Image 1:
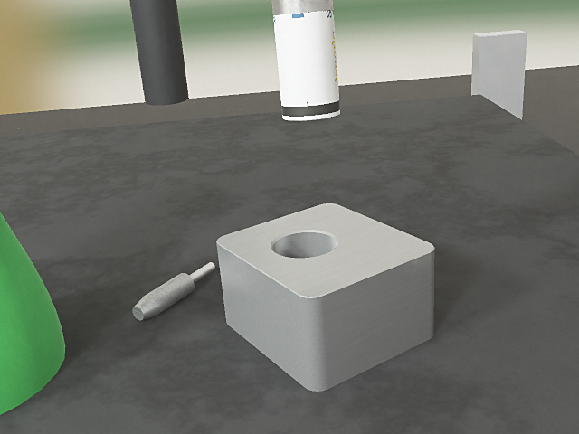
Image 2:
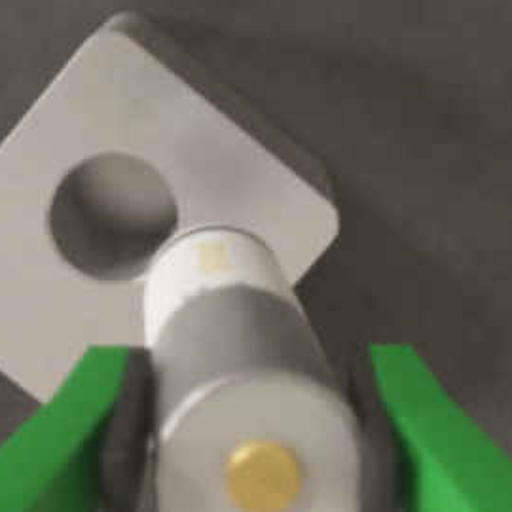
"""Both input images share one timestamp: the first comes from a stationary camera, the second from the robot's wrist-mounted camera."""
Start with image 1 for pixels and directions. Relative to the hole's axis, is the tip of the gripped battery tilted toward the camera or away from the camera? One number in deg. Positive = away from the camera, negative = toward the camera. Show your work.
If it were straight, the gripped battery would be seen about 77° from end-on
It's seen about 82° from end-on
Its back end leans 82 - 77 = 5° away from the camera, so its tip points toward the camera
Answer: -5

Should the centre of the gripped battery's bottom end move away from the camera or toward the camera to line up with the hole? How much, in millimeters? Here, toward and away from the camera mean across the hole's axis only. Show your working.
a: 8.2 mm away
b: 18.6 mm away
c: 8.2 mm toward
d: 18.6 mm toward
Image 1: tip at (311, 116), hole at (304, 243)
Image 2: tip at (215, 292), hole at (113, 220)
Let g be the gap along the axis, d the offset away from image 1's camera, and s the offset to the right in image 1
s ≈ 5.6 mm
In image 1 it looks 45.7 mm out along the axis: 0.91 g + 0.41 d - 0.01 s = 45.7
In image 2 it looks 18.0 mm across the axis (right is positive): 0.78 d + 0.62 s = 18.0
Solving: g = 41.9 mm, d = 18.6 mm
Answer: d

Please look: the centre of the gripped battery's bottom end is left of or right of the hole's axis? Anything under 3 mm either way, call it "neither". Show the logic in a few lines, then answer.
Tip at (311, 116), hole at (304, 243)
Gap along the axis ≈ 41.8 mm
Pushed straight in, it lands at (318, 222)
Its miss has a component of 15.0 px right
Scale that way ≈ 2.67 px/mm
Offset = 15.0 / 2.67 = 5.6 mm
Answer: right

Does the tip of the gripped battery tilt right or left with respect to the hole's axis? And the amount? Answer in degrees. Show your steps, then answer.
Tip at (311, 116)
30 mm back along its center line: (304, 31)
If it were straight, that would be at (306, 31)
The difference has a component of 1.5 px left
At about 2.87 px/mm, that's 1.5 / 2.87 = 0.5 mm
Its back end leans asin(0.5 / 30) = 1° that way, so its tip points right
Answer: right, 1°
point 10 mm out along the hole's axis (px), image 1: (302, 217)
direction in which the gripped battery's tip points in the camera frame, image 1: [0.09, 0.96, 0.28]
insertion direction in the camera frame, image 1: [0.08, 0.92, 0.38]
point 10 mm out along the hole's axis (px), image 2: (107, 234)
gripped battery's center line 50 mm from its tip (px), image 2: (244, 406)
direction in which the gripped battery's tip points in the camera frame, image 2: [-0.09, -0.13, 0.99]
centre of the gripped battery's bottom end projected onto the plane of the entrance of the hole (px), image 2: (221, 222)

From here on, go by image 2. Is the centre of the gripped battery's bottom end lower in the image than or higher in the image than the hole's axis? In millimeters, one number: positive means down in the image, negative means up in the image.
0.4
